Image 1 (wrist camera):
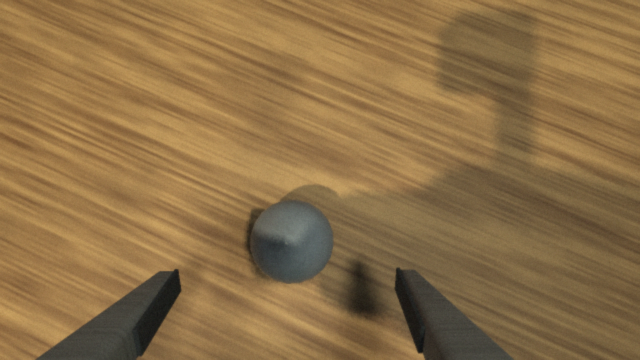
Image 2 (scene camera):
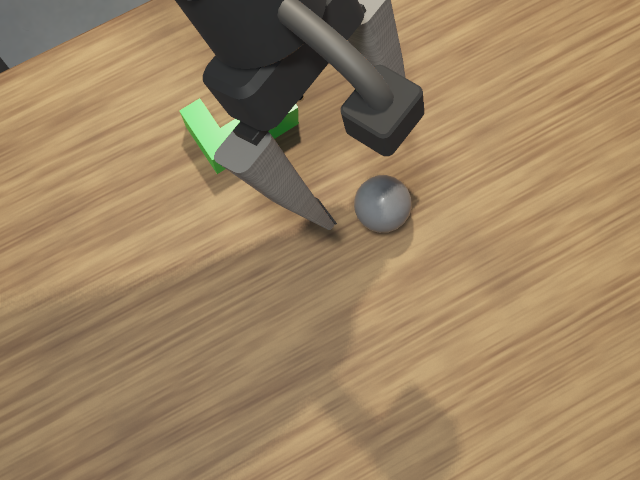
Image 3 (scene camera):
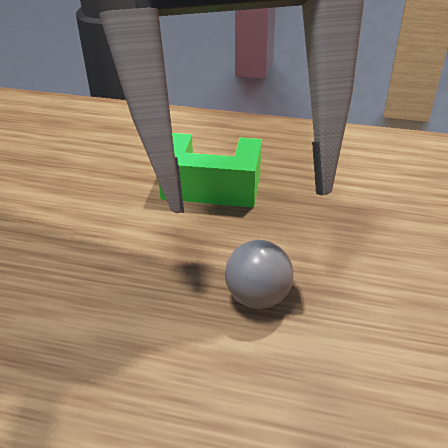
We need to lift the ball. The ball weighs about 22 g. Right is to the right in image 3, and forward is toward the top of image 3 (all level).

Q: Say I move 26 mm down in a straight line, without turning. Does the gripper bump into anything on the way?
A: No.
